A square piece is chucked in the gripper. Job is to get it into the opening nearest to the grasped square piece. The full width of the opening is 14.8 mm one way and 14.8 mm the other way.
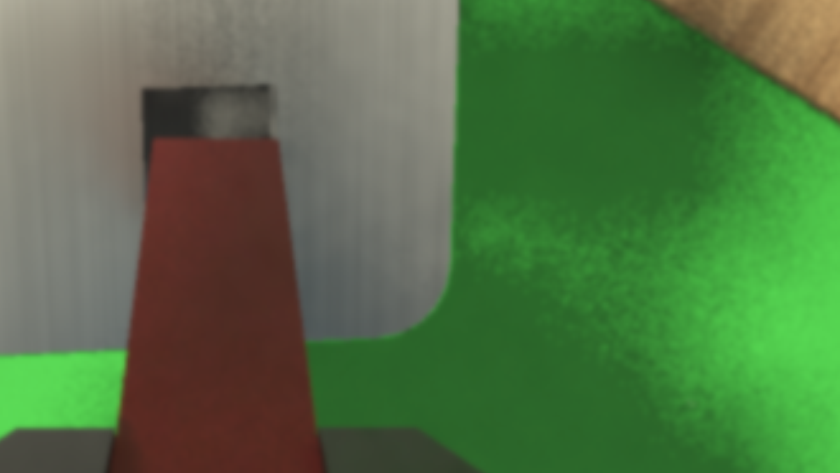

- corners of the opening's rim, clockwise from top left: (140, 88), (276, 83), (277, 216), (145, 221)
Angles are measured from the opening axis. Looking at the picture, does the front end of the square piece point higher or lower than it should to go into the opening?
higher
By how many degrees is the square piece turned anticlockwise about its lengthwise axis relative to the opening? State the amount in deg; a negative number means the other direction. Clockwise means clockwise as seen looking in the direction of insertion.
-1
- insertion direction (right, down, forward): [-0.10, -0.35, 0.93]
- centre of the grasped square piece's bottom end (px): (216, 198)
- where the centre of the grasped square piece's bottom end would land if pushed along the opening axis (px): (208, 179)
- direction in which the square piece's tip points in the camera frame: [0.00, -0.40, 0.92]
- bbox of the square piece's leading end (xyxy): [153, 138, 278, 257]
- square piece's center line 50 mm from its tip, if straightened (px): (277, 345)
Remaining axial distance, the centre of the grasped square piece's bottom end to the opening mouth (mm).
Hard to tell from nearly end-on: probably 0 to 18 mm. A look from the side would help.
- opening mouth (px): (210, 153)
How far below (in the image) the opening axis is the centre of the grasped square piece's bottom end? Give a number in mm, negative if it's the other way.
2.9
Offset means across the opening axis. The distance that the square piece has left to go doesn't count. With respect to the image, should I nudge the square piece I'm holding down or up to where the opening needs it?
up
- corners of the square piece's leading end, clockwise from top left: (153, 138), (278, 138), (277, 257), (155, 257)
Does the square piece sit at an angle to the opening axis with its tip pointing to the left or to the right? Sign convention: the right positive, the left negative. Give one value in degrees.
6
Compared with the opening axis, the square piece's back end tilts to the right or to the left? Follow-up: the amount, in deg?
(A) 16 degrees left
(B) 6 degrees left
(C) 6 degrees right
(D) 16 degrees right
B
